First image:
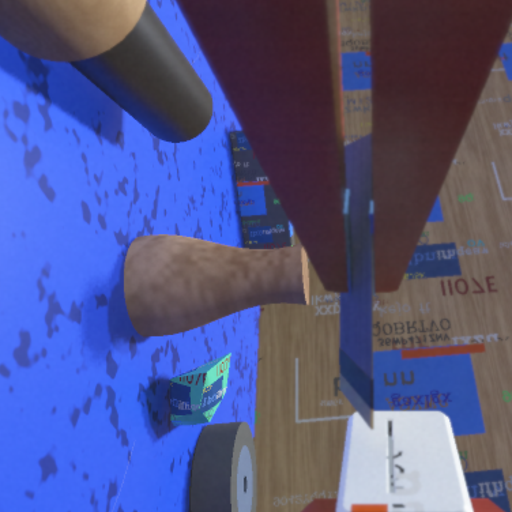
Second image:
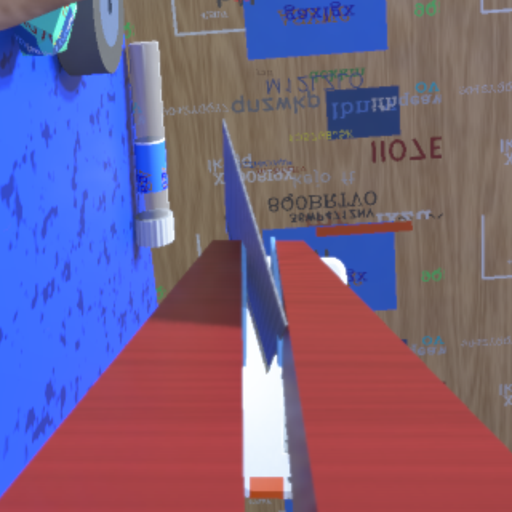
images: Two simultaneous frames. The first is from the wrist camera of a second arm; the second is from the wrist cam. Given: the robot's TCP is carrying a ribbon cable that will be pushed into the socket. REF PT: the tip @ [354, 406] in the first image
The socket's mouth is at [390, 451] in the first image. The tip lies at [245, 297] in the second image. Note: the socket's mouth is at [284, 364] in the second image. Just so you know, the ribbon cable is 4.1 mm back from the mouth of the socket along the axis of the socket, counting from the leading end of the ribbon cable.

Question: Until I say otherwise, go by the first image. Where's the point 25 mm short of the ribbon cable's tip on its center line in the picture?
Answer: [354, 292]
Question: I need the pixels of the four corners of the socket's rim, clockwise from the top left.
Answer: [387, 420], [391, 420], [394, 491], [388, 491]
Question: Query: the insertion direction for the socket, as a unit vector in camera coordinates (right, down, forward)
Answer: [0.00, 0.99, 0.16]
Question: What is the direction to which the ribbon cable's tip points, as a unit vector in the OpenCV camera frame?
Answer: [0.00, 1.00, 0.06]
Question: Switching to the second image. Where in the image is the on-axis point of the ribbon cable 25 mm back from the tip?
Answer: [247, 268]
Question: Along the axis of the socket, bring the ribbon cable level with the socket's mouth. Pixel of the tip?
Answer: [245, 298]
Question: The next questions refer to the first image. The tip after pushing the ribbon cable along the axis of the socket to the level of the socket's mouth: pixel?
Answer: [354, 424]
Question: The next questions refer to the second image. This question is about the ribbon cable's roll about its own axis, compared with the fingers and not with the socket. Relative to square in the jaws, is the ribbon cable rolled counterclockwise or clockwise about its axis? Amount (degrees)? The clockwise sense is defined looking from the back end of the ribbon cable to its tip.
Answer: 18° counterclockwise
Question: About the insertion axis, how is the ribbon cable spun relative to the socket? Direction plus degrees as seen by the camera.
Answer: CCW 18°
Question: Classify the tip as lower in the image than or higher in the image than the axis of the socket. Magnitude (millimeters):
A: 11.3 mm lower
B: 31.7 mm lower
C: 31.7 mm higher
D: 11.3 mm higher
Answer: D
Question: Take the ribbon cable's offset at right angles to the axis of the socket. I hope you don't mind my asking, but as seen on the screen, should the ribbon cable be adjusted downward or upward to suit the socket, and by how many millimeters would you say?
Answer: Downward, 11.3 mm
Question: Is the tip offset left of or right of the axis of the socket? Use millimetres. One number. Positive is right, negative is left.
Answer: -7.6
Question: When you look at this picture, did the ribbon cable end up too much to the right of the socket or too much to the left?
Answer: left
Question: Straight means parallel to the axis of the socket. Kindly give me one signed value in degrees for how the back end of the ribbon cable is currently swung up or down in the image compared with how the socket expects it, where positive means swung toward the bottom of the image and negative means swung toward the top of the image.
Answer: -6°
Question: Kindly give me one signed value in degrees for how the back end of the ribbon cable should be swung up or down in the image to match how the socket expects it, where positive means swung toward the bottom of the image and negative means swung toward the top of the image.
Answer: +6°
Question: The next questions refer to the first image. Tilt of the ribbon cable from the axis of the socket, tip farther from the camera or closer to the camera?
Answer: Closer
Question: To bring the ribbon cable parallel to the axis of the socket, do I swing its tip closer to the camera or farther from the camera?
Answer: Farther
